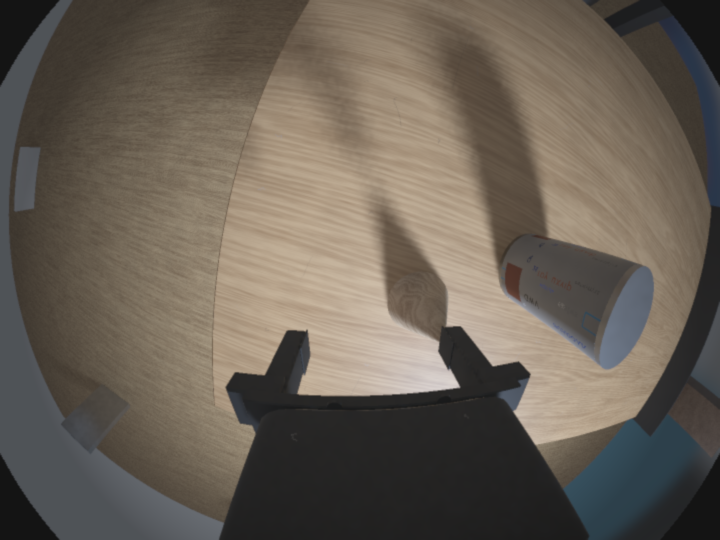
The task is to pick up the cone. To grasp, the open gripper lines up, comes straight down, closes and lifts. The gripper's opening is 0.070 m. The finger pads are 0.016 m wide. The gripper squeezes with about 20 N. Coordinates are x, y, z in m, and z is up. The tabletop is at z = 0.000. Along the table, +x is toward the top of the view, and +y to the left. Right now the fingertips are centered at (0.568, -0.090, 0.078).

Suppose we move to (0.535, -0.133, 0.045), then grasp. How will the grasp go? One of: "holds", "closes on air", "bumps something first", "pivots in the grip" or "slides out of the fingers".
closes on air

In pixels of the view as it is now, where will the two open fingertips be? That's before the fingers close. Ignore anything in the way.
(383, 357) and (474, 350)

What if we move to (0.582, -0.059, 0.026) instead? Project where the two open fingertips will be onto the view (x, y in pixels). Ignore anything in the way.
(277, 285) and (376, 284)

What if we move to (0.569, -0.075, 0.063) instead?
(288, 326) and (408, 325)
